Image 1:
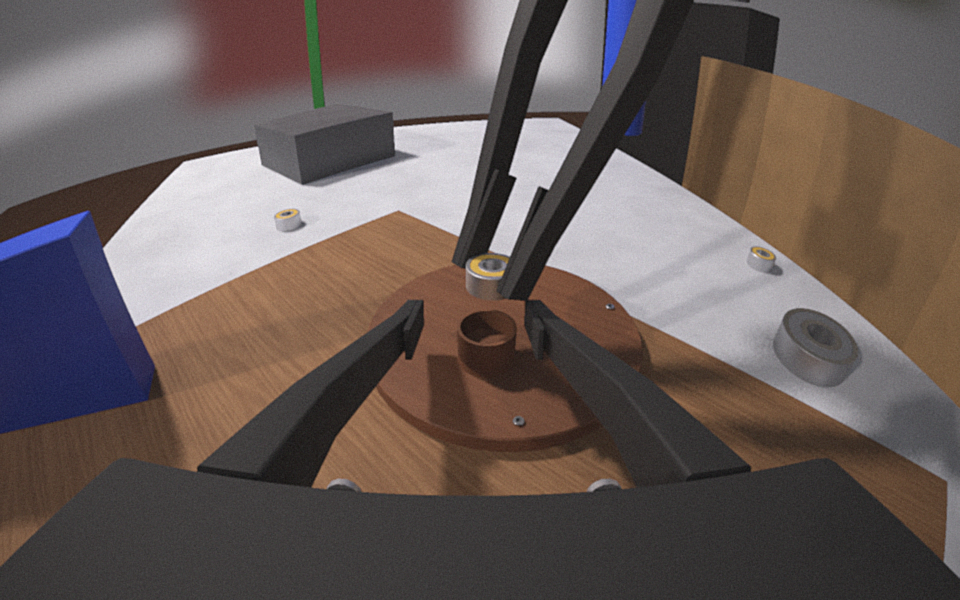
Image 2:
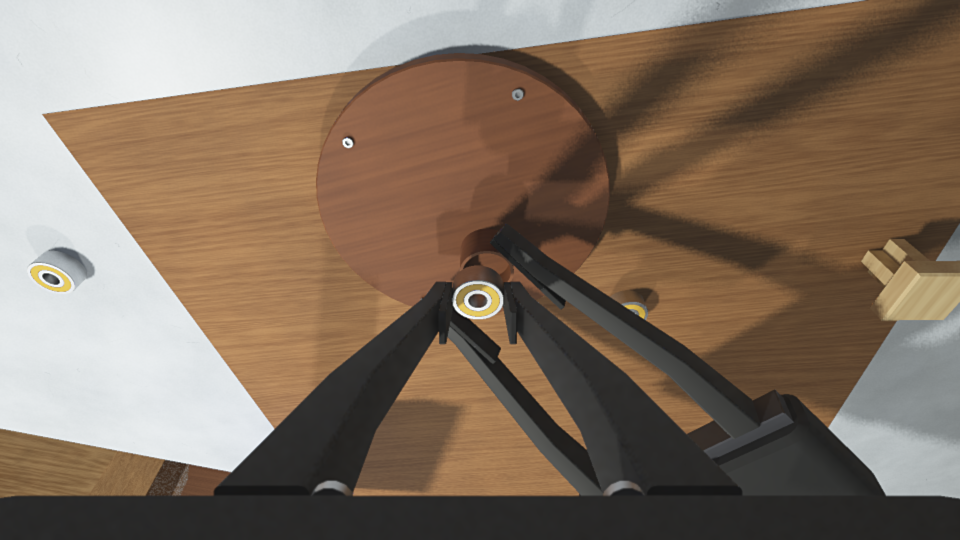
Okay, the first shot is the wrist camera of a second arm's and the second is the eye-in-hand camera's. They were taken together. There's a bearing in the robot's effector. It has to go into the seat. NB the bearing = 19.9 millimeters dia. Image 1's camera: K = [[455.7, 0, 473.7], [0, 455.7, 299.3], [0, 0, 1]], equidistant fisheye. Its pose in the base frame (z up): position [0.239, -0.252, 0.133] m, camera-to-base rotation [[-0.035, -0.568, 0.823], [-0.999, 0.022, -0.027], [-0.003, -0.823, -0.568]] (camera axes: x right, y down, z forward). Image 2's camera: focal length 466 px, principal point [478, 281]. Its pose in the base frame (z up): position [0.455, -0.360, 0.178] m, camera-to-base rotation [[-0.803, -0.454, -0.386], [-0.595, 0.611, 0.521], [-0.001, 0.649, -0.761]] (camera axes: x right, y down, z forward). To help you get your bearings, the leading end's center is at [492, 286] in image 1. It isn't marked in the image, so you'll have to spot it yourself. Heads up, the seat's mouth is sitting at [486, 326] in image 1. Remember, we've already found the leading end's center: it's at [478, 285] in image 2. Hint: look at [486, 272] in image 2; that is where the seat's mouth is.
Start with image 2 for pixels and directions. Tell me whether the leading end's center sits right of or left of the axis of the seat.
left

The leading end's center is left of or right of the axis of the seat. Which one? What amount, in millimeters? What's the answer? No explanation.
3.6 mm left

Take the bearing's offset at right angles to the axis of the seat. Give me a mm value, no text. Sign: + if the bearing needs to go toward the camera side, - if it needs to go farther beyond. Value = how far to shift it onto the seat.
-5.5

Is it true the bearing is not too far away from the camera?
Yes
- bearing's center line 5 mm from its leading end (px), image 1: [492, 274]
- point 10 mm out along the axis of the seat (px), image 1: [487, 305]
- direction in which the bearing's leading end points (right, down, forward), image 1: [0.00, 0.83, 0.55]
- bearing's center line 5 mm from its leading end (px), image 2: [478, 293]
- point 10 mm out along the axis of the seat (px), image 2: [487, 288]
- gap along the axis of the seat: 14.5 mm
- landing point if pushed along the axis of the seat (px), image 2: [478, 262]
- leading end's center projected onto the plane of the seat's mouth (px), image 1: [491, 316]
